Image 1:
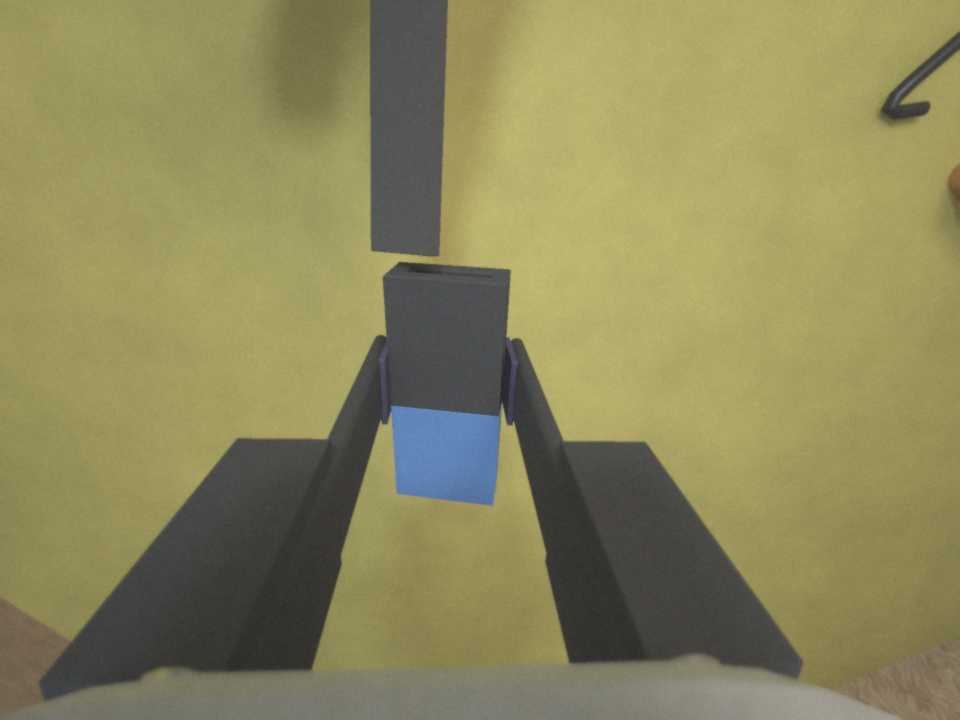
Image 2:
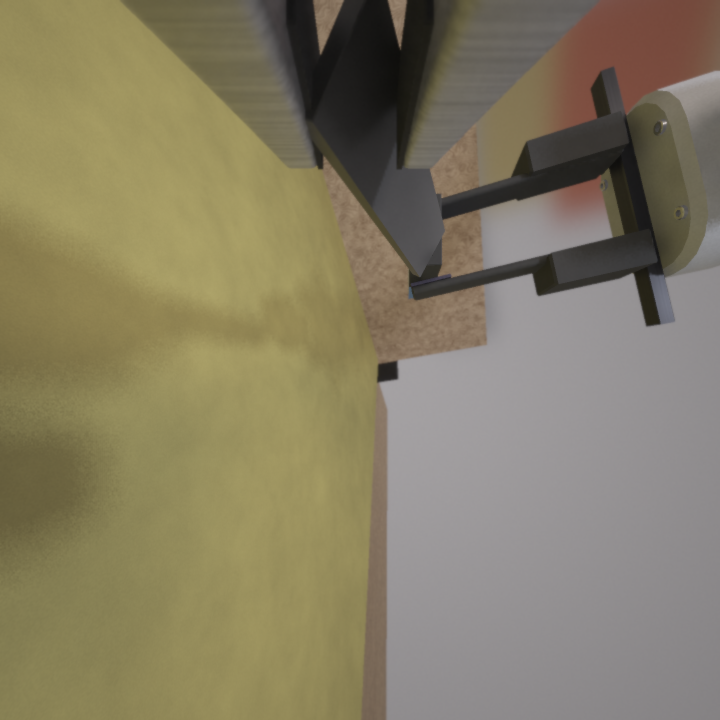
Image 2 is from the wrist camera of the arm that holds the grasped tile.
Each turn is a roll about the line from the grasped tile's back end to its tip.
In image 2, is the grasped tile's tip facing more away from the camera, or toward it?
Away

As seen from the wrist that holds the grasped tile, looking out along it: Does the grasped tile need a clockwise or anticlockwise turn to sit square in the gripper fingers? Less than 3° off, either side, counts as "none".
Anticlockwise

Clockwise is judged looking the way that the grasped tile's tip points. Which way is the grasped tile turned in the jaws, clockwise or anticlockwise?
Clockwise
